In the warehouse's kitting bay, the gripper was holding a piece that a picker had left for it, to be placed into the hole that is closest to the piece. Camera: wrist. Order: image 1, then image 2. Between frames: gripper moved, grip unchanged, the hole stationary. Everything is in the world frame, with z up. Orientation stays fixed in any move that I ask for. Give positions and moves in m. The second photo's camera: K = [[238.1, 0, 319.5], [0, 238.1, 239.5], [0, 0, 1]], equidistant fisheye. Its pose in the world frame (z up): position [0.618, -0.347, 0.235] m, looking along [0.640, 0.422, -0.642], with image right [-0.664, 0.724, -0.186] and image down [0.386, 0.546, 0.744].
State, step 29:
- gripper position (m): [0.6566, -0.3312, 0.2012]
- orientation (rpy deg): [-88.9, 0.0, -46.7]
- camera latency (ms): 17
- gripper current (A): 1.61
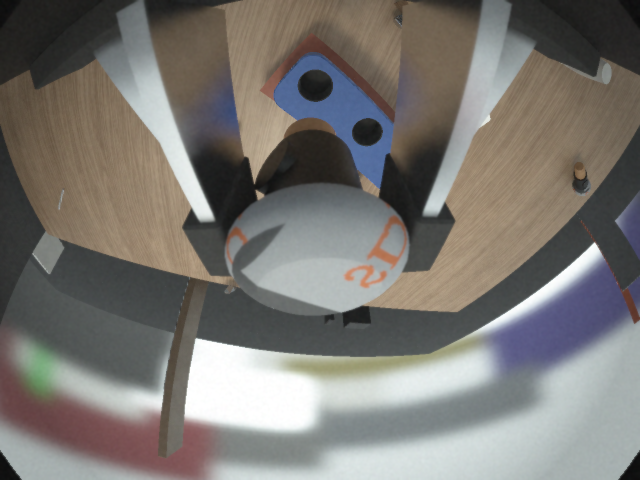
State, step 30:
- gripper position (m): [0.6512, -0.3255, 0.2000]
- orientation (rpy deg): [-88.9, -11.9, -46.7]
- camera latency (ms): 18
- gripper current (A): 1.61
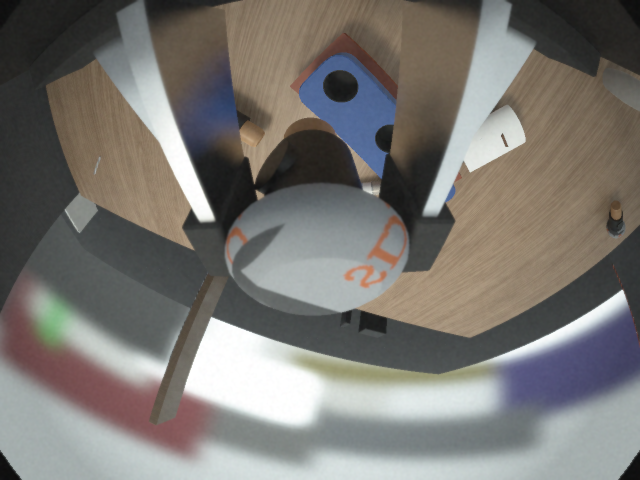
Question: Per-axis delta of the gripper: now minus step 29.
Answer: [-0.0054, 0.0057, -0.0012]

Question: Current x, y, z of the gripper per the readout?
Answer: [0.6512, -0.3255, 0.2000]

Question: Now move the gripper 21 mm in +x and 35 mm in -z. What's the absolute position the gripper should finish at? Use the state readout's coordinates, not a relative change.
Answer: [0.6722, -0.3255, 0.1650]
